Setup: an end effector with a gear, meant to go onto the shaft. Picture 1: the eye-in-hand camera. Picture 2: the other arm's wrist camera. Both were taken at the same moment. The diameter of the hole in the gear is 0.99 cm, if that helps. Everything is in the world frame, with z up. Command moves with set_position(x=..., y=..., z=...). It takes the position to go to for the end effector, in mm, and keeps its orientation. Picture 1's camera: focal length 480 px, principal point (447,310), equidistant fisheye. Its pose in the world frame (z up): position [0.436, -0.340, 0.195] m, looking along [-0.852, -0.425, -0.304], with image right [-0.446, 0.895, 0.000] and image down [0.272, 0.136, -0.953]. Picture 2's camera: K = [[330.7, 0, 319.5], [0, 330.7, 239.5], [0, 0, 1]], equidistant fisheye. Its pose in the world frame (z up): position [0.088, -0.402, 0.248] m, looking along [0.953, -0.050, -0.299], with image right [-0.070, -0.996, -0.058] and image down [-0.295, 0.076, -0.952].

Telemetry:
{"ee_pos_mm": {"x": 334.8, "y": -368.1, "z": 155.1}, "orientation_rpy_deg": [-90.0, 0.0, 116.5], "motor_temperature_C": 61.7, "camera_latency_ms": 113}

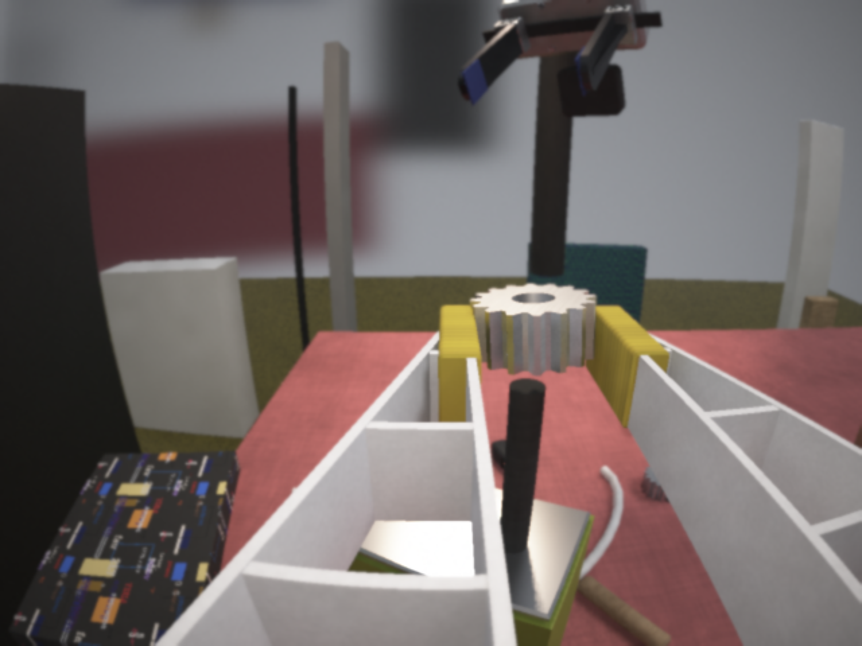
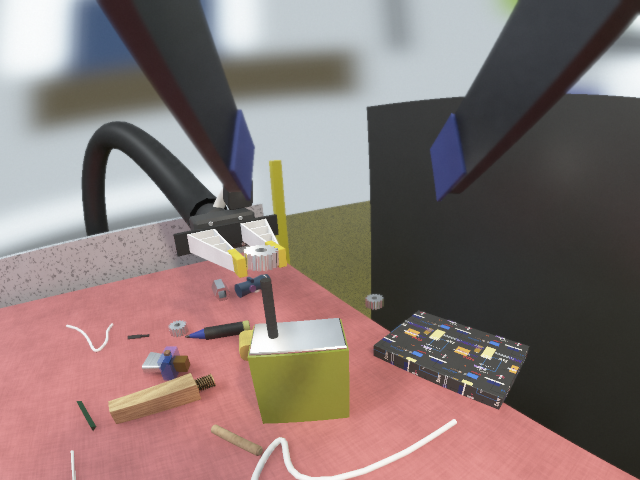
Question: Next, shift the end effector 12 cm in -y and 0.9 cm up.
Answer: set_position(x=334.8, y=-488.1, z=164.1)

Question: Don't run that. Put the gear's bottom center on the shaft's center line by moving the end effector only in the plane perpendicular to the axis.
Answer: set_position(x=330.2, y=-370.4, z=155.1)
